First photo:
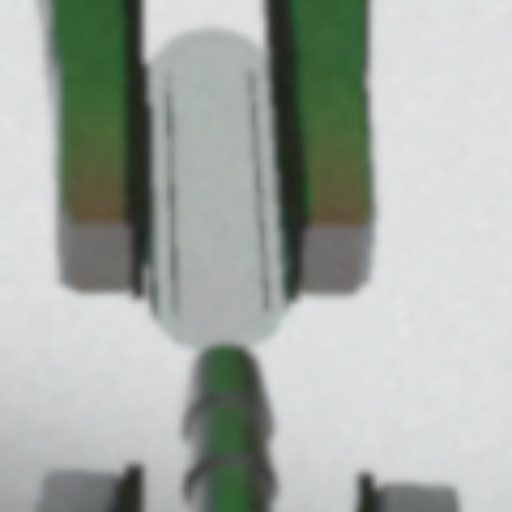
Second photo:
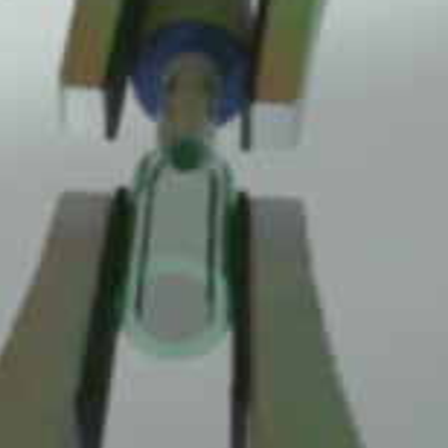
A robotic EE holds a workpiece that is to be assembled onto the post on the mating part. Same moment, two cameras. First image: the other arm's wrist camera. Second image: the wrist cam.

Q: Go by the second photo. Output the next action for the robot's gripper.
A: It's lined up and straight, so guide it straight on.
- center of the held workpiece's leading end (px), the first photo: (220, 301)
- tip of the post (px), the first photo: (225, 371)
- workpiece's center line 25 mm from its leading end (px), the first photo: (210, 93)
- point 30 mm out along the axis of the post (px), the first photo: (214, 112)
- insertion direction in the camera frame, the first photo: [0.04, 0.67, -0.74]
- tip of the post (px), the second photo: (184, 158)
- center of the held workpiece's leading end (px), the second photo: (183, 186)
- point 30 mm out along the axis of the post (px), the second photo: (173, 290)
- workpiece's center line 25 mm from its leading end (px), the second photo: (174, 300)
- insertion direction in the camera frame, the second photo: [0.03, -0.38, 0.93]
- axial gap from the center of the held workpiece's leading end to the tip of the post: 7.4 mm
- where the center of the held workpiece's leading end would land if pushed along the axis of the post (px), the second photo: (185, 157)
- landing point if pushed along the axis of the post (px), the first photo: (223, 370)

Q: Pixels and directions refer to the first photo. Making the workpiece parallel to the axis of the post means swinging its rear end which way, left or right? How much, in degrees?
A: 0 degrees
